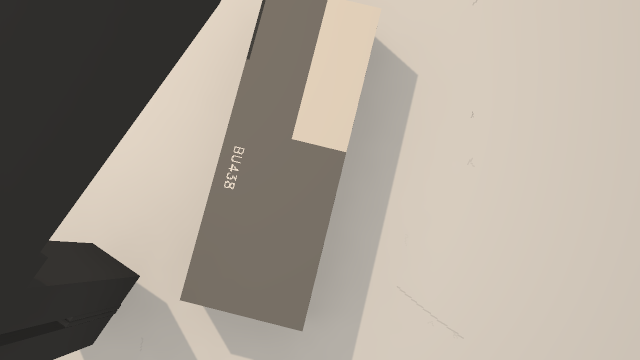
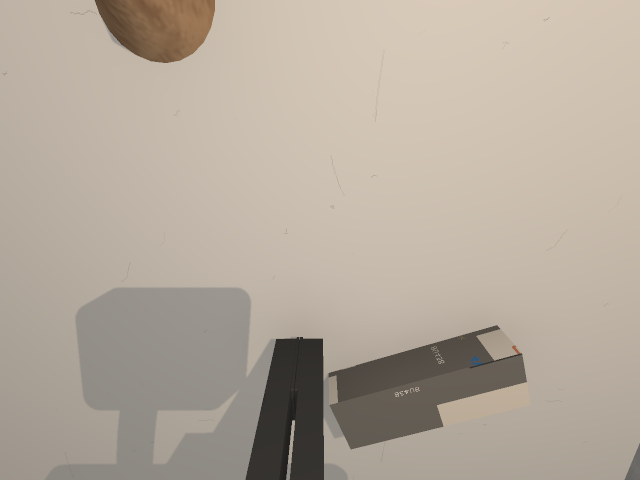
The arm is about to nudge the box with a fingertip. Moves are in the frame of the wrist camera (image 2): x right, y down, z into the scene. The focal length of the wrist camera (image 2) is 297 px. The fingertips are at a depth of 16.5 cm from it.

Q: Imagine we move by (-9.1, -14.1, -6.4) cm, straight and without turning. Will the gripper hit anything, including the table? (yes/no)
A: no

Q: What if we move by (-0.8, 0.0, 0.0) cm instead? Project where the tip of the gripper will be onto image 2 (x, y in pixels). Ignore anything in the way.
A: (286, 350)
